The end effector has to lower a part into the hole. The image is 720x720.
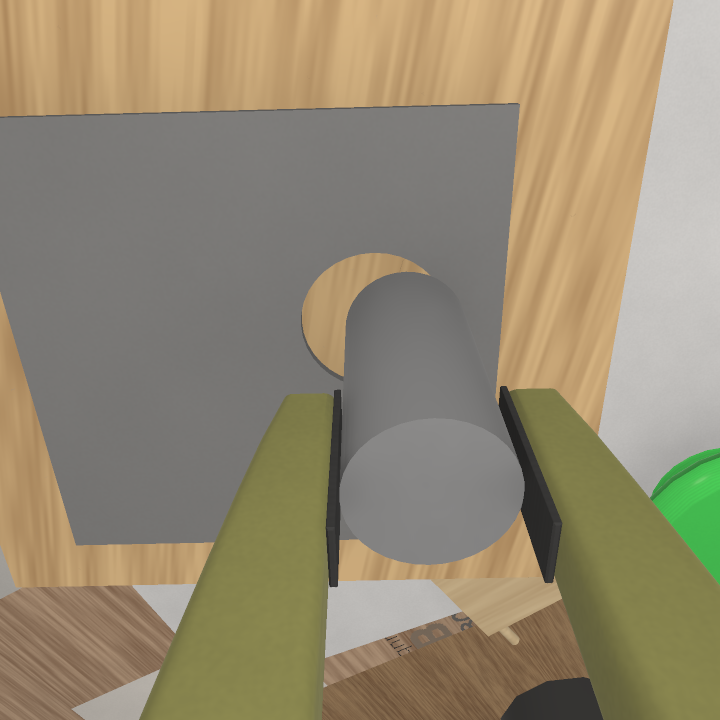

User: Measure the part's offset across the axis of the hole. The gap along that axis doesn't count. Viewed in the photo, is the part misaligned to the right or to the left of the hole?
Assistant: Right
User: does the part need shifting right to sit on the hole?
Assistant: no
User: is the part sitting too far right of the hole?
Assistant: yes
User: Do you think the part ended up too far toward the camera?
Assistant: No
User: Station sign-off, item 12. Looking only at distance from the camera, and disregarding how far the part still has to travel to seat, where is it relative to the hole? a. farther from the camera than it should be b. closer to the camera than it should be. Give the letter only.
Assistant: a
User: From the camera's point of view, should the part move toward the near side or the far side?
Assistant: Toward the near side.
